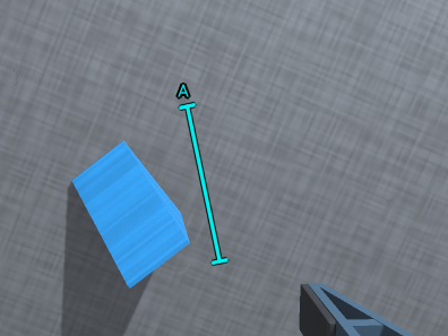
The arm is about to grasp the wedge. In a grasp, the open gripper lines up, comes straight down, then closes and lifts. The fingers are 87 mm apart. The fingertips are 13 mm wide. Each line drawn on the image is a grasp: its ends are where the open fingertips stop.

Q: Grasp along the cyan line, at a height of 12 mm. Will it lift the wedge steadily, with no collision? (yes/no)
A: no
